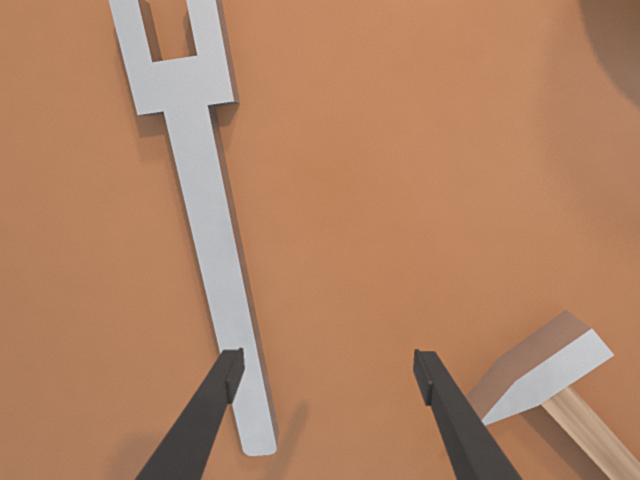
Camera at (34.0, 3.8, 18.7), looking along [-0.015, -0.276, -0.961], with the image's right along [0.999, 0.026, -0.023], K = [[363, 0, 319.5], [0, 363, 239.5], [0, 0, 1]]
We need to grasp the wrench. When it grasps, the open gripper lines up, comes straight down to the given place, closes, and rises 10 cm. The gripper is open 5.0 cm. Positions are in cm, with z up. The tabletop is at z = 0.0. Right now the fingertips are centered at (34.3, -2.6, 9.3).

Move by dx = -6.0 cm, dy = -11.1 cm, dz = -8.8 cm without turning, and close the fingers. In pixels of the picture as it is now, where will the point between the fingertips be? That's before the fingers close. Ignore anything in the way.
(224, 428)

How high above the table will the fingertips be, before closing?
0.5 cm

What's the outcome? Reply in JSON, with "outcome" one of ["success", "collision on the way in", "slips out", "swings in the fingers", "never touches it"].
{"outcome": "collision on the way in"}

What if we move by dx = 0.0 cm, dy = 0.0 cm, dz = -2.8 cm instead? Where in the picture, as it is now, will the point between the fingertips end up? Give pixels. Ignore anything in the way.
(328, 313)

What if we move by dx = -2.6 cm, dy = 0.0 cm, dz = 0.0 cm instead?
(242, 355)
